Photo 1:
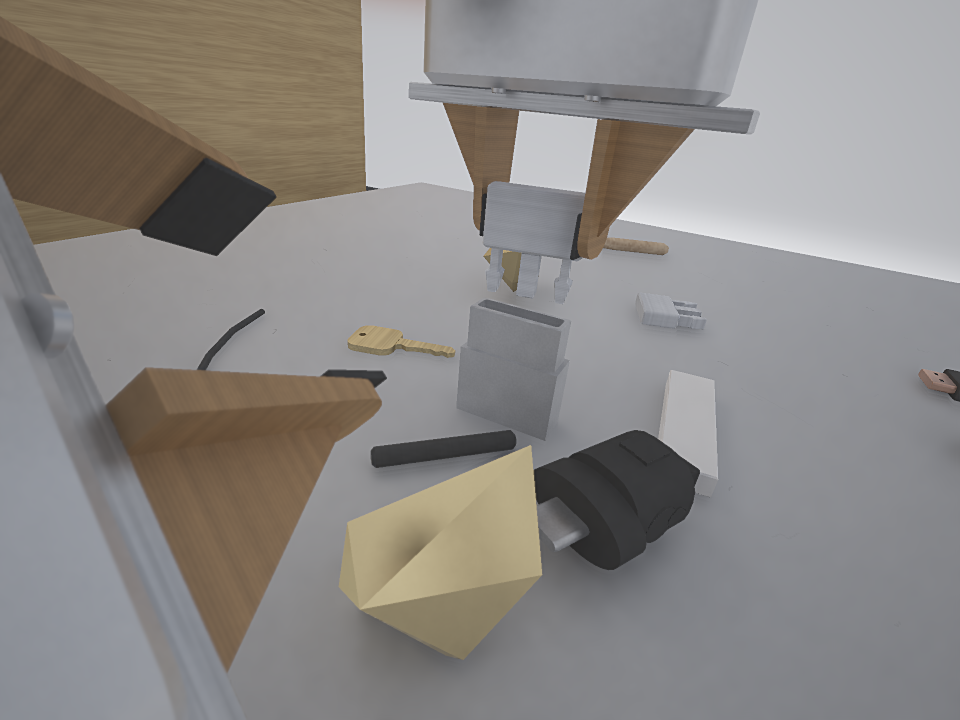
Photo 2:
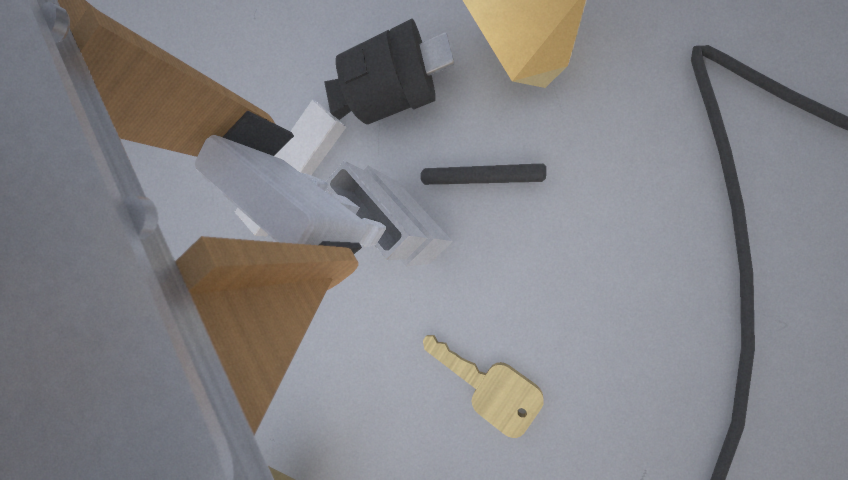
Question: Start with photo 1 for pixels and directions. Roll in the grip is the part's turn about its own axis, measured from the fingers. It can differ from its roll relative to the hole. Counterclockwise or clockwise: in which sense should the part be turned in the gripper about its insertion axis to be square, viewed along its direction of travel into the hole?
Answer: Clockwise
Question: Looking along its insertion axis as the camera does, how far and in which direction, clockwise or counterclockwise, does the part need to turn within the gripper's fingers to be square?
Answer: It needs to turn 20° clockwise in the fingers.
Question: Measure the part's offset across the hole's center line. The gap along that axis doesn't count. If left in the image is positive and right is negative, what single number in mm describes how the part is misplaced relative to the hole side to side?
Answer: -1.3 mm
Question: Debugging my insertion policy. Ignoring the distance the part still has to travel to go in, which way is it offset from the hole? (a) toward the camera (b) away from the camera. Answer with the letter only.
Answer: b
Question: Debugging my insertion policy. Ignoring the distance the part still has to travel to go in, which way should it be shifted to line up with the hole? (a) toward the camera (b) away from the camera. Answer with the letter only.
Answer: a
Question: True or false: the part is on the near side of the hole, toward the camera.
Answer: False
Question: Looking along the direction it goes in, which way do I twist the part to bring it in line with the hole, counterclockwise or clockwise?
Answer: Twist it 12° clockwise.
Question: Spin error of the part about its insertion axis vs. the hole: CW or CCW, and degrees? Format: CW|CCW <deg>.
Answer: CCW 12
